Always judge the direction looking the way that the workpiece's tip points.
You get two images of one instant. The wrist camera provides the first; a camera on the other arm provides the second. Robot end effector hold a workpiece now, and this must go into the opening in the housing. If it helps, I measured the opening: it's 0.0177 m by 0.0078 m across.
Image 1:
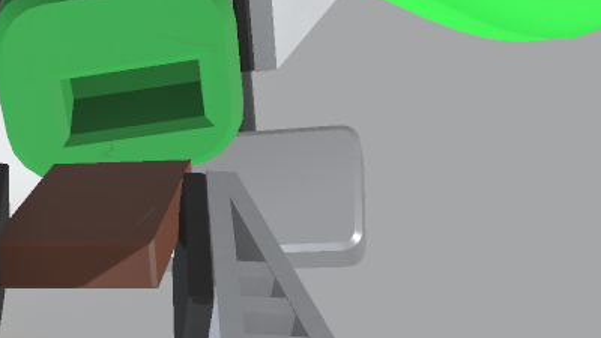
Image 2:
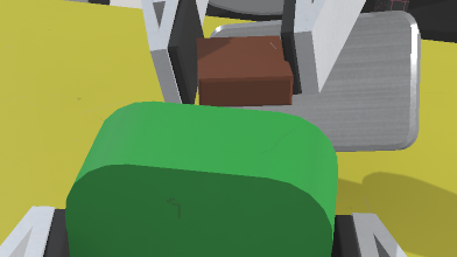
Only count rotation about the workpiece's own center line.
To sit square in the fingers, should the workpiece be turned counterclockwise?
no

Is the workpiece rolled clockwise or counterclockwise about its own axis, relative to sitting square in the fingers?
counterclockwise

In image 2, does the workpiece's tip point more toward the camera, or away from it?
toward
